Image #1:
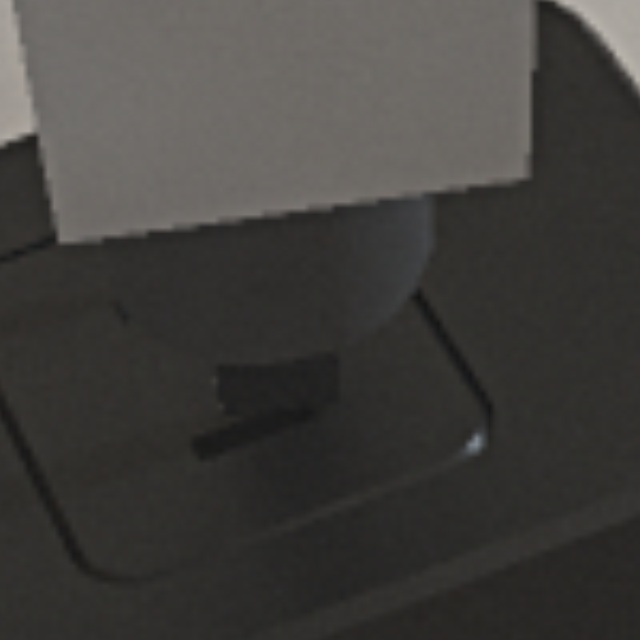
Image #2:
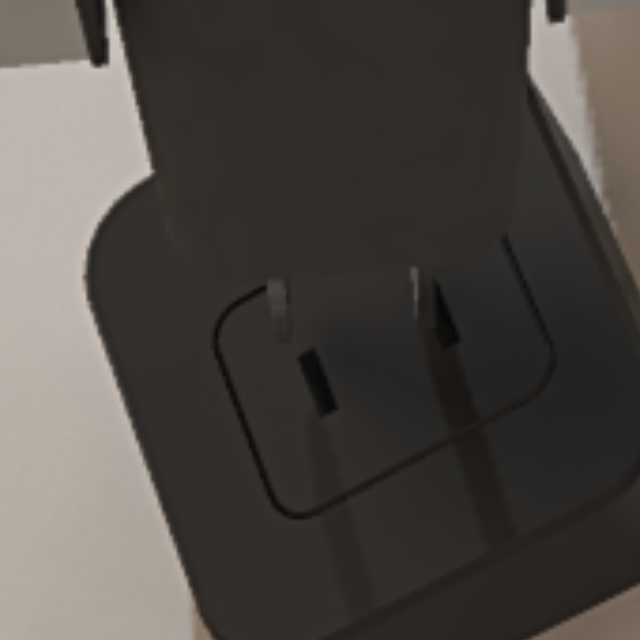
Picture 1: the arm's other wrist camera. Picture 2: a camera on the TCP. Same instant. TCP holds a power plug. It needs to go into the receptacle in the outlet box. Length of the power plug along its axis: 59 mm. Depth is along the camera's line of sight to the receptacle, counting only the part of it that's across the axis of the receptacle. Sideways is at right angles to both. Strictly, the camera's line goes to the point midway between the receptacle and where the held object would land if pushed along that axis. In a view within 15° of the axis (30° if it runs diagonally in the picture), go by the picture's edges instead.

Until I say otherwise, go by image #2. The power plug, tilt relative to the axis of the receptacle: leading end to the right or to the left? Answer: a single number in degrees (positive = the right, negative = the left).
-19

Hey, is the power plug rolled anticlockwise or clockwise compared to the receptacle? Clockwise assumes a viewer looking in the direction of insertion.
clockwise

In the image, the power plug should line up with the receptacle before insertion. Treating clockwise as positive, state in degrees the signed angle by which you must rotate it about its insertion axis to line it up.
-15°

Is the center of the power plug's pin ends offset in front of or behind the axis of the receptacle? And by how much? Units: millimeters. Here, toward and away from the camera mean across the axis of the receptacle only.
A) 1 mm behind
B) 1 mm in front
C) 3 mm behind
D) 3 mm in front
C

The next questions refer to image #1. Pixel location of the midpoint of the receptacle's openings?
(213,358)

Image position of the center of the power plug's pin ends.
(263,294)

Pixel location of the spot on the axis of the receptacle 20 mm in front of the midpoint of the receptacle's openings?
(138,38)

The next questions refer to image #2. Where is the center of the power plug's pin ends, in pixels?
(352,306)

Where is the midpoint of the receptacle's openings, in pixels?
(377,349)

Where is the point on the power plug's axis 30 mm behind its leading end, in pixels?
(332,91)

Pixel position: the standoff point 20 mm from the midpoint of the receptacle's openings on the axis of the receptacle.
(285,254)

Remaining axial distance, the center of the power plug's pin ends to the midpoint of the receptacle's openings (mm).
3 mm

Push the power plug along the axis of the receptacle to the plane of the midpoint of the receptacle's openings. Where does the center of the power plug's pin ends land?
(364,318)

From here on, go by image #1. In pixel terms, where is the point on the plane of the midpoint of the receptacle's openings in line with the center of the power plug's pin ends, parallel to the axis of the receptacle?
(271,335)

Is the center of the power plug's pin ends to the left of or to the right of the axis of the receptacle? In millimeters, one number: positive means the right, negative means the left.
3

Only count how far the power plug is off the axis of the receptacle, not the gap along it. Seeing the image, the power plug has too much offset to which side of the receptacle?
The right
